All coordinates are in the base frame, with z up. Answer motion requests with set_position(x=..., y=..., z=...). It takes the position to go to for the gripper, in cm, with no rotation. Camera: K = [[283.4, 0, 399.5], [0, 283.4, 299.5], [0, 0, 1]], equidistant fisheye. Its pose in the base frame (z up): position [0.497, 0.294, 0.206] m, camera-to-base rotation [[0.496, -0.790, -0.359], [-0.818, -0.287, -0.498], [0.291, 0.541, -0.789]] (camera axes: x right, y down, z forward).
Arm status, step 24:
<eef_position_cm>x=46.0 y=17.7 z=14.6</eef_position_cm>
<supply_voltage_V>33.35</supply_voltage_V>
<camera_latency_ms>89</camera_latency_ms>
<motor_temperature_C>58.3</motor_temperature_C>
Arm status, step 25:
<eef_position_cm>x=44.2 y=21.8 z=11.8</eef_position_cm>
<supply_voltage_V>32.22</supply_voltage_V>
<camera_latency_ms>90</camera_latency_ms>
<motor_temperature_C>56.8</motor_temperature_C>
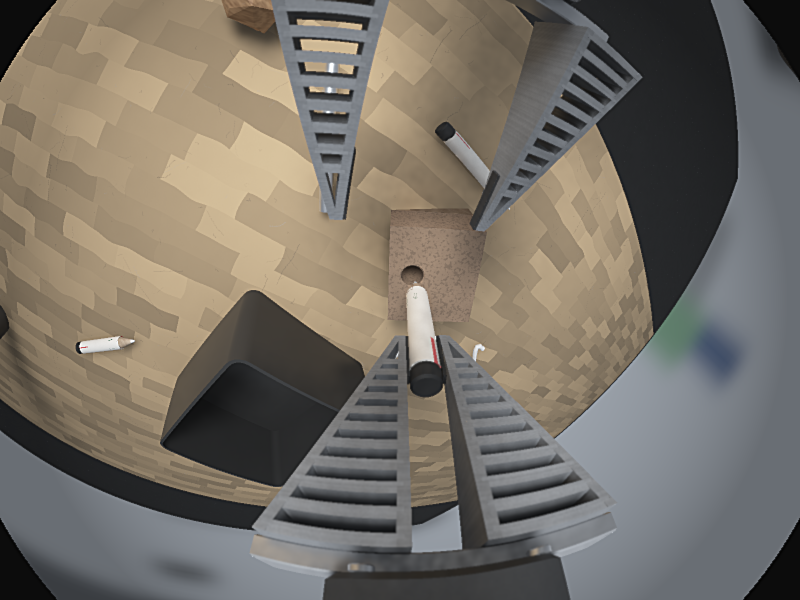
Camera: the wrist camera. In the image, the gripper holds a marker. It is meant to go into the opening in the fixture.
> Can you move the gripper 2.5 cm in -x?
set_position(x=41.7, y=21.8, z=11.8)
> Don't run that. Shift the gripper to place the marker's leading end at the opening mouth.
set_position(x=44.2, y=21.7, z=11.0)
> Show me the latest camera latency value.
90 ms
